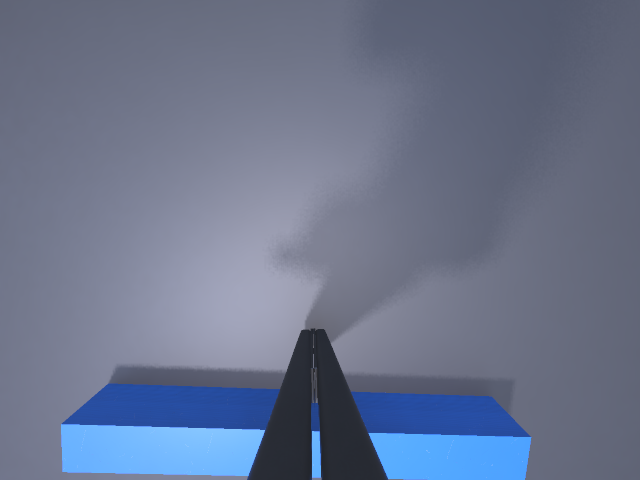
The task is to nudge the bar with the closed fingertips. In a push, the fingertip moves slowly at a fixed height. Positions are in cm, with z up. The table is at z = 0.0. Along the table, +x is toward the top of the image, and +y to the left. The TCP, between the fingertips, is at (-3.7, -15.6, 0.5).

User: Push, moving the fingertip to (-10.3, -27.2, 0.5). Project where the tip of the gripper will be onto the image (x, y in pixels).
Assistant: (504, 442)

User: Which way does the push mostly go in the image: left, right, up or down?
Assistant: right

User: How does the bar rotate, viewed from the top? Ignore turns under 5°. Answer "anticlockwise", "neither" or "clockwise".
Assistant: clockwise
